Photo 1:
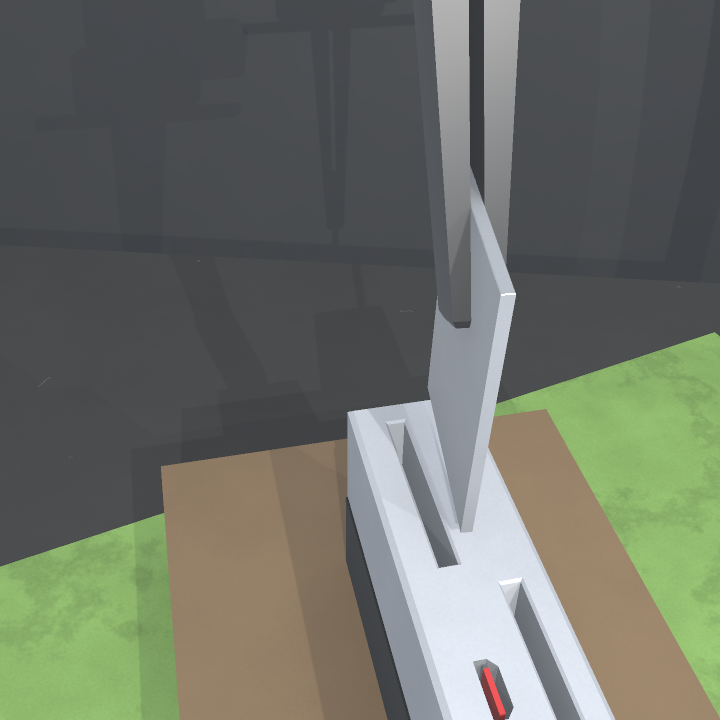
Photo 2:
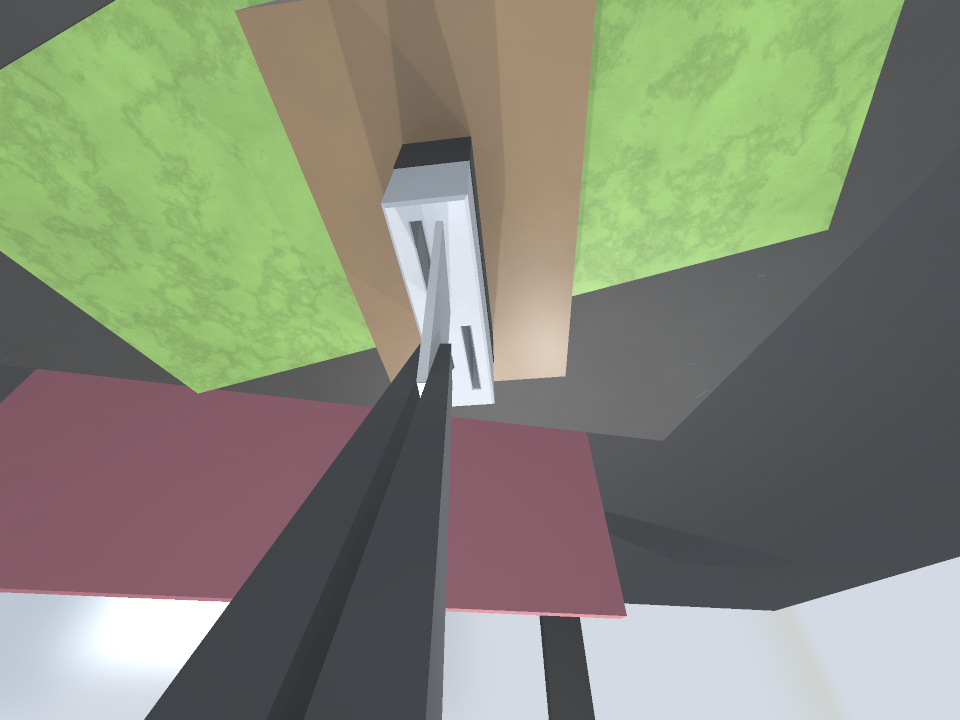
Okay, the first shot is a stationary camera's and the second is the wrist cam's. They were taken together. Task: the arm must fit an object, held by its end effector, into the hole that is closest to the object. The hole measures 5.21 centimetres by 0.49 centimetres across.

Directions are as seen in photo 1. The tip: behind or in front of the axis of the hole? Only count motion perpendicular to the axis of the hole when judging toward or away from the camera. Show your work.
Photo 1: tip at (448, 454), hole at (420, 487)
Photo 2: tip at (443, 270), hole at (427, 274)
Let g be the gap along the axis, d the offset away from photo 1's camera, and s the offset to the right in photo 1
s ≈ 6.7 mm
In photo 1 it looks 9.2 mm out along the axis: 0.68 g + 0.73 d - 0.01 s = 9.2
In photo 2 it looks -2.8 mm out along the axis: 0.57 g - 0.82 d + 0.01 s = -2.8
Solving: g = 5.7 mm, d = 7.4 mm
=> Behind

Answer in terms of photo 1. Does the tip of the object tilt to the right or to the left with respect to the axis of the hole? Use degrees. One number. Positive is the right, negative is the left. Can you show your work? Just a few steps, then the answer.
Tip at (448, 454)
50 mm back along its center line: (467, 315)
If it were straight, that would be at (463, 302)
The difference has a component of 5.4 px to the right
At about 4.35 px/mm, that's 5.4 / 4.35 = 1.2 mm
Its tail end leans asin(1.2 / 50) = 1° that way, so its tip points to the left
=> -1

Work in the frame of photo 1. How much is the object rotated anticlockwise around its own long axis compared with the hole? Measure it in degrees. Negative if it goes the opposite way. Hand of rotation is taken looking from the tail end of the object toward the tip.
-6

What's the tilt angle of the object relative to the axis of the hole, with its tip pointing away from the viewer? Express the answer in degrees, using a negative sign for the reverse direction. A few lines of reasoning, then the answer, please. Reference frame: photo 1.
If it were straight, the object would be seen about 45° from end-on
It's seen about 40° from end-on
Its tail end leans 45 - 40 = 5° toward the viewer, so its tip points away from the viewer
=> +5
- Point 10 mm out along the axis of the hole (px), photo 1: (422, 460)
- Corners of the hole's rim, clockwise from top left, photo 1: (387, 423), (404, 420), (458, 562), (438, 565)
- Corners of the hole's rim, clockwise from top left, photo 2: (409, 222), (421, 221), (442, 316), (433, 317)
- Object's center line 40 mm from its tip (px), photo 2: (438, 338)
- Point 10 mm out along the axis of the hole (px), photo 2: (425, 287)
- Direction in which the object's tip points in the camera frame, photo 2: [0.00, -0.79, 0.61]
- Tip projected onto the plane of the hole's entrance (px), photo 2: (444, 263)
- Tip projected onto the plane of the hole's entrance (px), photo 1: (446, 469)

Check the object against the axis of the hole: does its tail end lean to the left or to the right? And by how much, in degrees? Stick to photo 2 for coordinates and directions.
Right, 1 degree

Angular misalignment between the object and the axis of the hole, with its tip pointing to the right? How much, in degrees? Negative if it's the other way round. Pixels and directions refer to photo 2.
-1

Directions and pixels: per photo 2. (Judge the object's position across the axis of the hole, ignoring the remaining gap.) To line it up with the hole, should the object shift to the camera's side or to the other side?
the other side

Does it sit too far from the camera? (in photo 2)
No.
